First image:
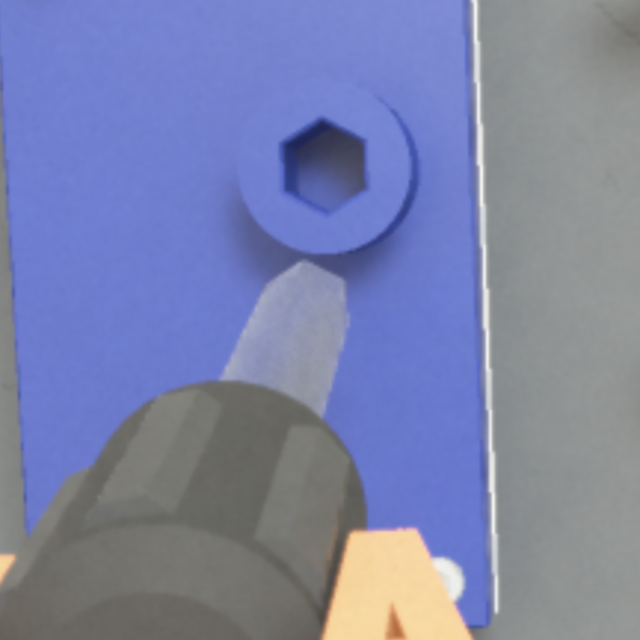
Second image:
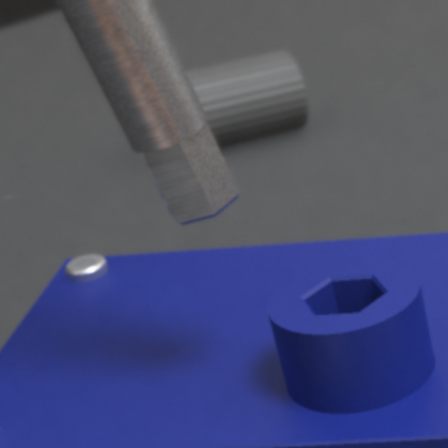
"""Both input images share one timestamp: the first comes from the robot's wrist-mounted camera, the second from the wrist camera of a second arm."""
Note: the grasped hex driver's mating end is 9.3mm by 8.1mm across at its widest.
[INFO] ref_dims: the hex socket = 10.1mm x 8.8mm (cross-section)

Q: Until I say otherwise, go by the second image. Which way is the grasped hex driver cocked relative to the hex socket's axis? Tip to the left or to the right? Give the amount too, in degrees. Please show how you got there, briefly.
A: Tip at (206, 206)
20 mm back along its center line: (130, 52)
If it were straight, that would be at (162, 43)
The difference has a component of 34.1 px to the left
At about 9.18 px/mm, that's 34.1 / 9.18 = 3.7 mm
Its back end leans asin(3.7 / 20) = 11° that way, so its tip points to the right
So: 11 degrees right
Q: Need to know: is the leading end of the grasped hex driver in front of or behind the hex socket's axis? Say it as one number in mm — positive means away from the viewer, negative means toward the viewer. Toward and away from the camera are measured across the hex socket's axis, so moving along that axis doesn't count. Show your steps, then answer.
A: Tip at (206, 206), hex socket at (343, 294)
Gap along the axis ≈ 12.6 mm
Pushed straight in, it lands at (231, 298)
Its miss has a component of 20.3 px away from the viewer
Scale that way ≈ 3.75 px/mm
Offset = 20.3 / 3.75 = 5.4 mm
So: 5.4
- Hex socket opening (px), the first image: (323, 167)
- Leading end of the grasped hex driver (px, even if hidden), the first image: (307, 302)
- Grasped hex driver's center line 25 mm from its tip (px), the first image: (287, 356)
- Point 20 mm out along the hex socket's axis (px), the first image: (298, 159)
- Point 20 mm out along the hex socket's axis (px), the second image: (310, 141)
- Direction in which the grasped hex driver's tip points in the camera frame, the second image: [0.30, 0.78, 0.56]
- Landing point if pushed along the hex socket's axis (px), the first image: (323, 300)
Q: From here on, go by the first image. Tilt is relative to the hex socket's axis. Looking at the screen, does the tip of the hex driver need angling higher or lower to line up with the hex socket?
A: Lower
